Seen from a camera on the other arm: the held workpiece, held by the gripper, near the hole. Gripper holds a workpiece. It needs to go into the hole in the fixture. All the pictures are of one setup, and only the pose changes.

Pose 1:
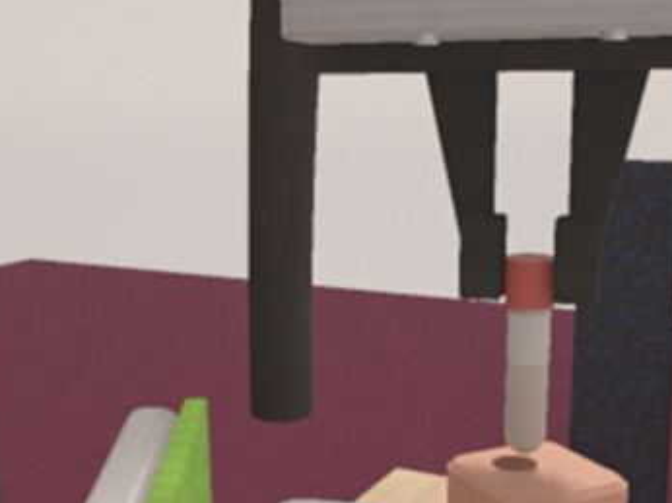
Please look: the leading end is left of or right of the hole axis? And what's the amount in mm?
2.1 mm right
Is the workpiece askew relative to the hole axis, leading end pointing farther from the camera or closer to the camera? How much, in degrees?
1° farther
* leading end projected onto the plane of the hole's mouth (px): (523, 463)

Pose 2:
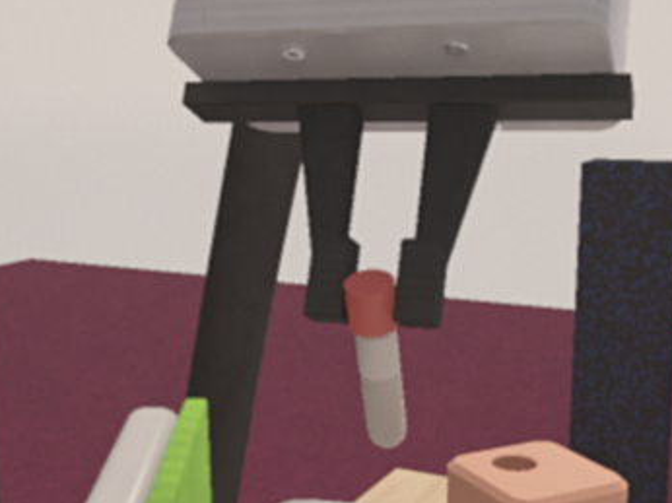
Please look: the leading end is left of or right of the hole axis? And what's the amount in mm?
27.9 mm left
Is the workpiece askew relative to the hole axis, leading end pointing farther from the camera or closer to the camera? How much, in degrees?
22° farther
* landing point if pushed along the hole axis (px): (388, 447)

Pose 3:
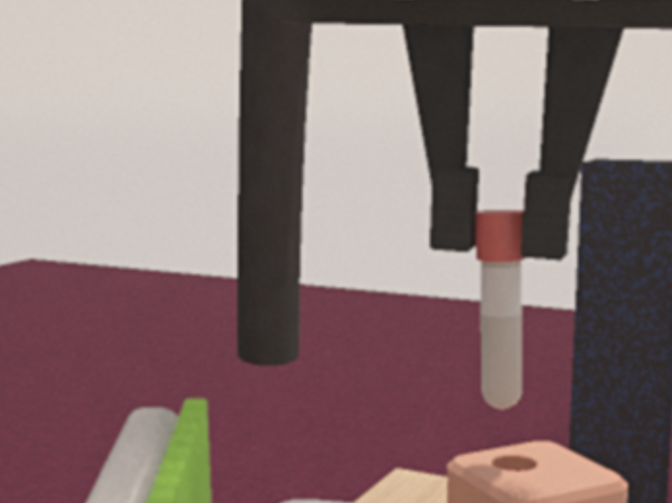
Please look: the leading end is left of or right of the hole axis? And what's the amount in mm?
3.1 mm left
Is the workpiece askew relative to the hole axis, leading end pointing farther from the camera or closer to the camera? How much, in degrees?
2° closer
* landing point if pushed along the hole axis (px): (500, 456)

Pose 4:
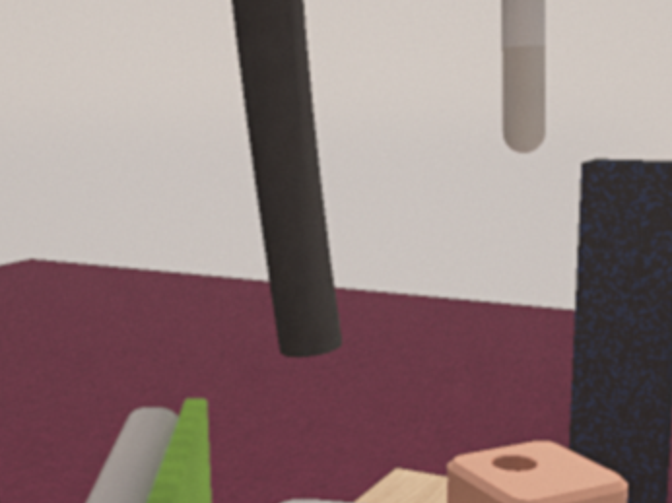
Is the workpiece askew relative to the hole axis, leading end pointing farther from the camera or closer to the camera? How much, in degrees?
1° farther
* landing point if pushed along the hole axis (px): (514, 465)

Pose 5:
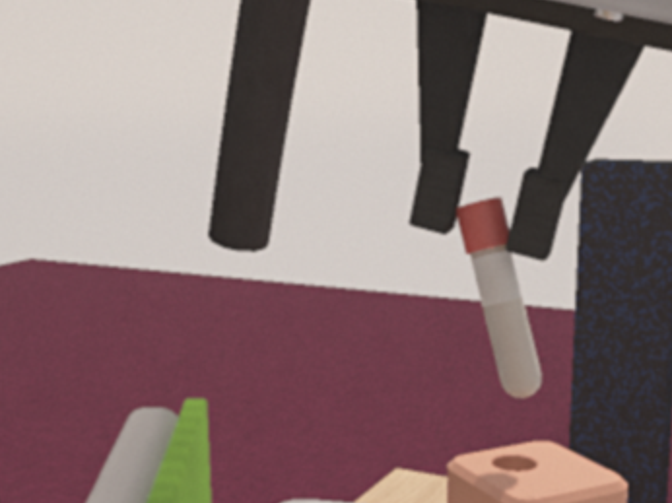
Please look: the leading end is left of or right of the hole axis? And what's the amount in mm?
2.0 mm right
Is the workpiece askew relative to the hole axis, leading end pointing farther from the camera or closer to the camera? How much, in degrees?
10° closer
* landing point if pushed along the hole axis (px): (523, 461)

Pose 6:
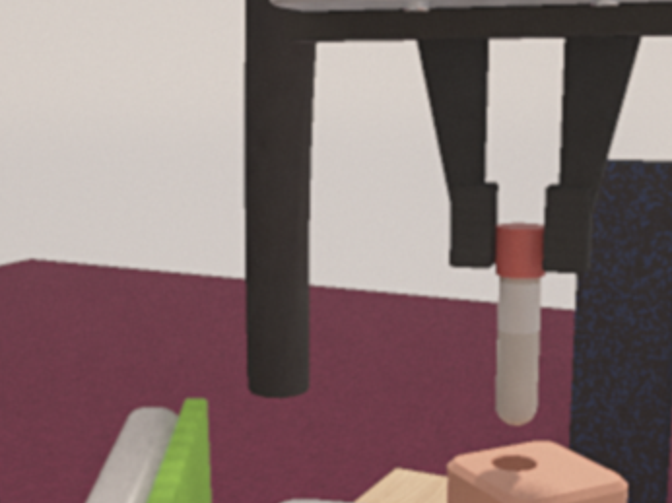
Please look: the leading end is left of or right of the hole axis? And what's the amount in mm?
0.0 mm
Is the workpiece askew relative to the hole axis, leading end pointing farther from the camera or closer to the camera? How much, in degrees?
0°
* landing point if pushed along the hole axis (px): (514, 462)

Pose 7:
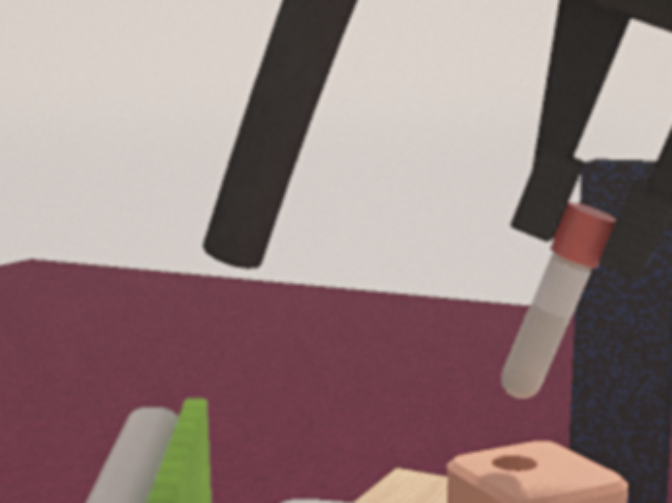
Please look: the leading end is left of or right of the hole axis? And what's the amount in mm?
0.4 mm left
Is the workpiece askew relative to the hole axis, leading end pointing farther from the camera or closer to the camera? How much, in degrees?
3° farther
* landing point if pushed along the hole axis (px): (512, 459)

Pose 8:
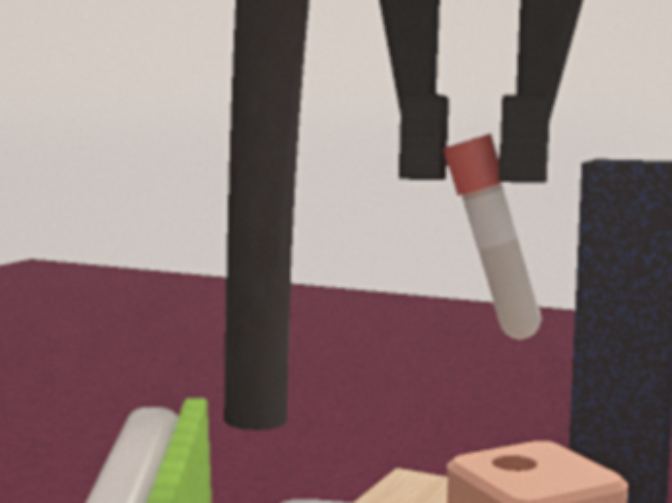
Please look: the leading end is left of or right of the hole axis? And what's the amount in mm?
1.5 mm right
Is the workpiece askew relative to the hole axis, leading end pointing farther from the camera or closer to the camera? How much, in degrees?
1° closer
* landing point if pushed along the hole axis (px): (521, 464)
